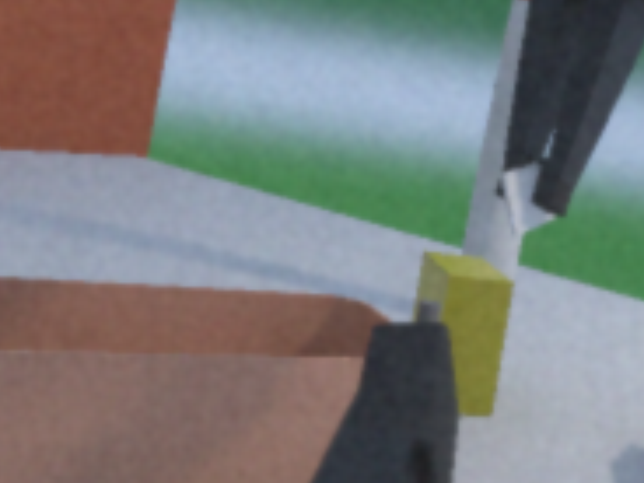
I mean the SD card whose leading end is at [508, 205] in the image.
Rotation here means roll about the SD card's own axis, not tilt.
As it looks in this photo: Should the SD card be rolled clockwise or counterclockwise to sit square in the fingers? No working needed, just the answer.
Clockwise
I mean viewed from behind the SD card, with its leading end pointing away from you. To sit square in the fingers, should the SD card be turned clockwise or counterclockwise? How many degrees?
17 deg counterclockwise
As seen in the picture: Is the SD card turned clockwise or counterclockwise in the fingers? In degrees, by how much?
17 deg counterclockwise
